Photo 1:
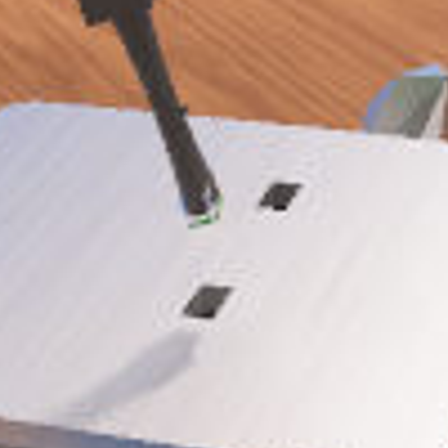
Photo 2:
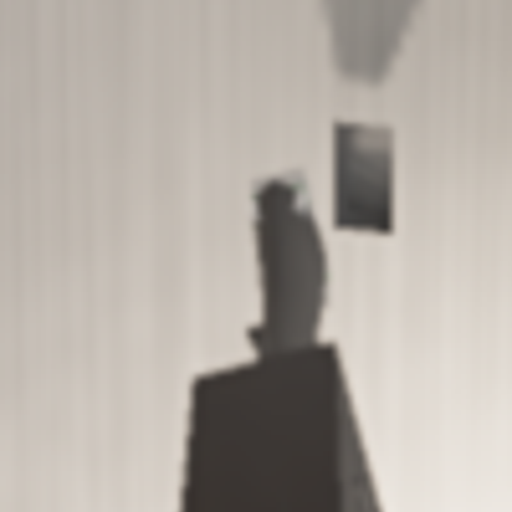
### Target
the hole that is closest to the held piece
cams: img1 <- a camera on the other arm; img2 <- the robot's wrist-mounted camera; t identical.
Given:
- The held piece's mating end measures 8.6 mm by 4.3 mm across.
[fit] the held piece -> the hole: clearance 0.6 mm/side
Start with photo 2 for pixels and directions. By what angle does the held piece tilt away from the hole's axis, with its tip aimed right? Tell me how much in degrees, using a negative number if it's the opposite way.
-17
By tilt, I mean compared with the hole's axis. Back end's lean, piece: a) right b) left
a
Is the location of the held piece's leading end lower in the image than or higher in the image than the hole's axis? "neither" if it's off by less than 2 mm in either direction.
neither
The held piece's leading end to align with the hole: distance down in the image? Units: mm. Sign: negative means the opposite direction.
+0.9
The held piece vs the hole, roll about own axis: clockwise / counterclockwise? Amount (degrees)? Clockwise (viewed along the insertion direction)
Counterclockwise, 15°
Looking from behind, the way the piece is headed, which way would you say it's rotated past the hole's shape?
Counterclockwise.
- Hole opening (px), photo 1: [206, 301]
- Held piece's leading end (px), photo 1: [215, 234]
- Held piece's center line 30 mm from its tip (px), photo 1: [146, 57]
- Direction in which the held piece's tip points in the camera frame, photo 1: [0.30, 0.82, 0.49]
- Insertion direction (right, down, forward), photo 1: [0.02, 0.81, 0.58]
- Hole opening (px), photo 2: [362, 178]
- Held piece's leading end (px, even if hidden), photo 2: [290, 220]
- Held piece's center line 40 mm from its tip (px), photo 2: [289, 456]
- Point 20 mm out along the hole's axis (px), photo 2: [295, 269]
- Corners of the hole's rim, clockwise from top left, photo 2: [332, 120], [394, 127], [393, 236], [331, 229]
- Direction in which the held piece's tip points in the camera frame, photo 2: [-0.03, -0.15, 0.99]
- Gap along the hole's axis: 12.8 mm
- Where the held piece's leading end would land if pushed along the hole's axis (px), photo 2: [333, 165]
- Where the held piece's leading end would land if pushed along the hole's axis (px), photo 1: [220, 306]
